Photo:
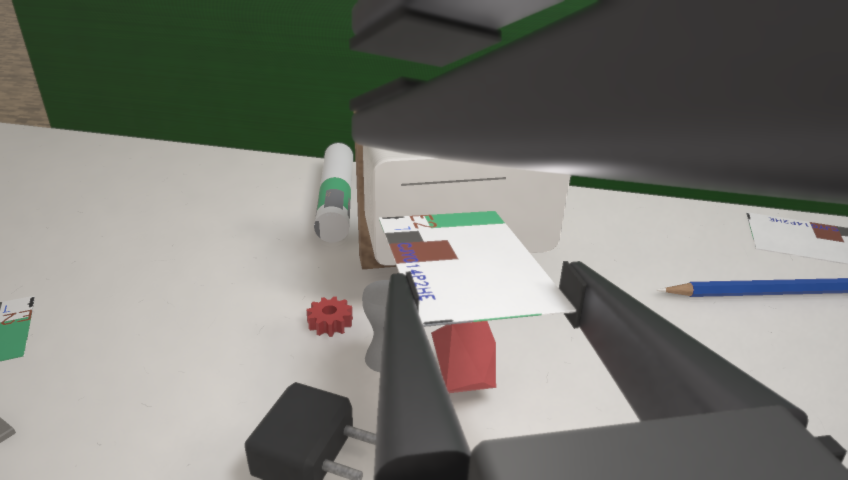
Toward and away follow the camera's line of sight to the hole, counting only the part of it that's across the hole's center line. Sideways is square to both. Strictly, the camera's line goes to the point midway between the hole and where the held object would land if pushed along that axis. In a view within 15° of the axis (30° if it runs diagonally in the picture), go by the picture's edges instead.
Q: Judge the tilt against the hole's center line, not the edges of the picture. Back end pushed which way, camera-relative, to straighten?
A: Away from the camera.
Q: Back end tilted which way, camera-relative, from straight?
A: Toward the camera.
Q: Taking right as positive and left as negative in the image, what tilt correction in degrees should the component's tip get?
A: 3°
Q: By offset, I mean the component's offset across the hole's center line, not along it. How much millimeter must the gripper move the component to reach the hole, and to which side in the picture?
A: 13.9 mm to the right
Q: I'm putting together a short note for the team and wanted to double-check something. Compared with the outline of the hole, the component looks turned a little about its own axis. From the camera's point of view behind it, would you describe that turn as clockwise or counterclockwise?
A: Clockwise
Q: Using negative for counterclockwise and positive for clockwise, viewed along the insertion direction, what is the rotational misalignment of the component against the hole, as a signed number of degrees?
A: +2°
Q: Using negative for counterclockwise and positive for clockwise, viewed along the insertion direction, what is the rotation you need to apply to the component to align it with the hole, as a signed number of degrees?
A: -2°
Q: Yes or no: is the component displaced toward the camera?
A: Yes
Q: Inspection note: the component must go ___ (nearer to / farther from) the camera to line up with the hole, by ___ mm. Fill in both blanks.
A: Farther from, 7.8 mm
